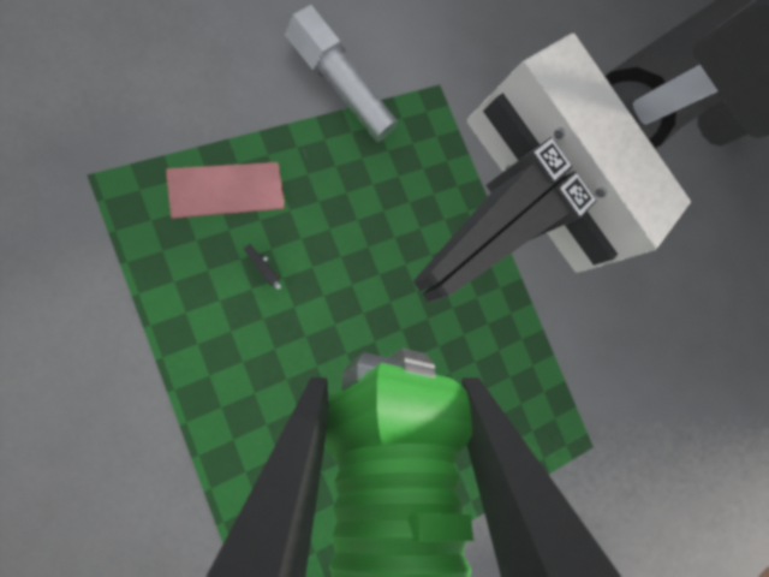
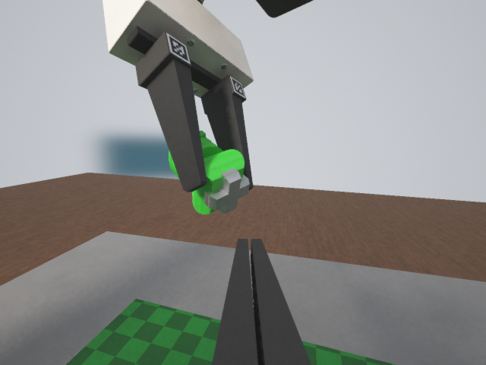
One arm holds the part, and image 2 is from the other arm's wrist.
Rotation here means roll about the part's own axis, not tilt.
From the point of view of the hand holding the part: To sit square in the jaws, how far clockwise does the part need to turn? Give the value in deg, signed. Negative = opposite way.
-30
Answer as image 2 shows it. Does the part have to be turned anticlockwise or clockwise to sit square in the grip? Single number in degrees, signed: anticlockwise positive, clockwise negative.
-30
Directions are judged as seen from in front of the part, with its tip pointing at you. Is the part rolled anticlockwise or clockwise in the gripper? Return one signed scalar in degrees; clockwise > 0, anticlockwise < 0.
-30
